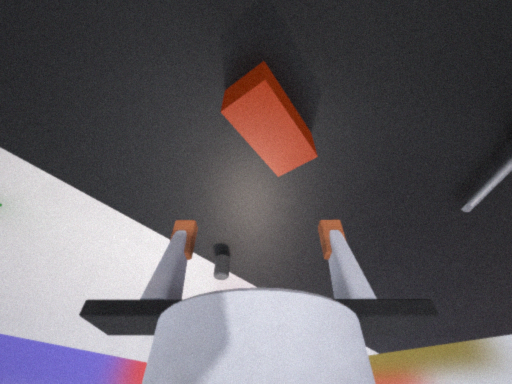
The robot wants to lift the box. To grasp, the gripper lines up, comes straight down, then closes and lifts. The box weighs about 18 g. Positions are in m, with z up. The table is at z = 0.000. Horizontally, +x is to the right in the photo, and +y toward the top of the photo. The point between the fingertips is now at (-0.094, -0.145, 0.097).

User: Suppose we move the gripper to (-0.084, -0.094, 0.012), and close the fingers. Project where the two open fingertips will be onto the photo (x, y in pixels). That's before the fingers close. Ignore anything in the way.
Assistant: (221, 60) and (325, 59)

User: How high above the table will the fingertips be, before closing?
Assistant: 0.012 m

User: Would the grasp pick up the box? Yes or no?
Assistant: No

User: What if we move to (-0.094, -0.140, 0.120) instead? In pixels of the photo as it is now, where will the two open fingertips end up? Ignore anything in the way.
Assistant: (186, 258) and (329, 257)

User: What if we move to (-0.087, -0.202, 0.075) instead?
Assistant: (224, 245) and (308, 245)

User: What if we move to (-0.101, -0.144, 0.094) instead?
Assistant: (184, 217) and (303, 216)

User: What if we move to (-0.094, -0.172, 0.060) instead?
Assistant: (212, 204) and (302, 204)
